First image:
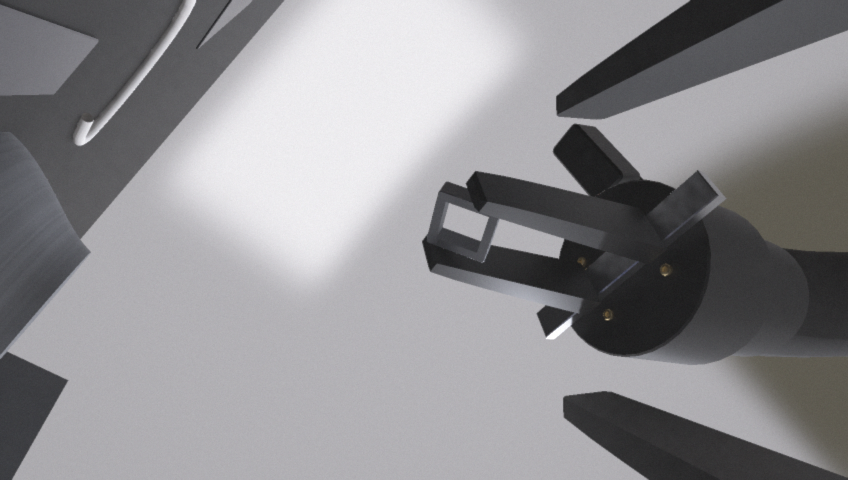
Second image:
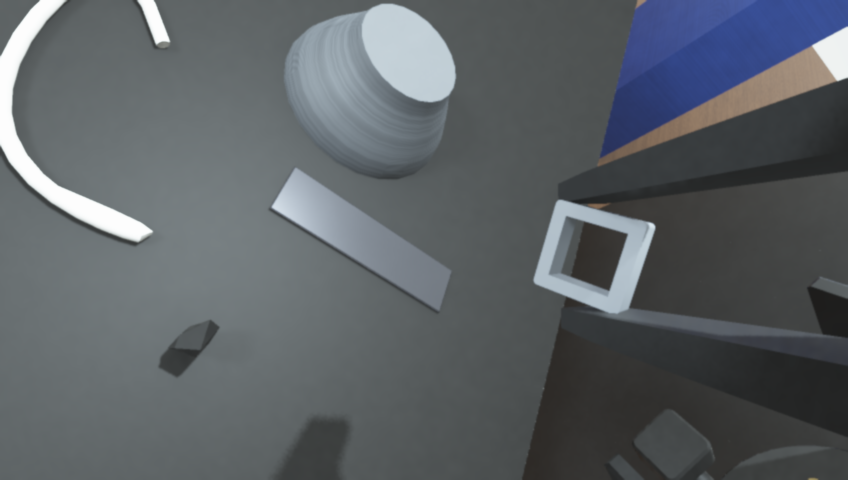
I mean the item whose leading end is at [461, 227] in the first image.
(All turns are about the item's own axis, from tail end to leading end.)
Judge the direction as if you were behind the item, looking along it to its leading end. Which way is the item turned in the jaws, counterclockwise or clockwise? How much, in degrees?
19 deg clockwise
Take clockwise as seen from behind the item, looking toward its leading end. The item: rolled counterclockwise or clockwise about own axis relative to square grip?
Clockwise
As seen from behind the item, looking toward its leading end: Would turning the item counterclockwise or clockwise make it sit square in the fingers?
Counterclockwise
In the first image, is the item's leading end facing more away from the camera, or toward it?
Toward
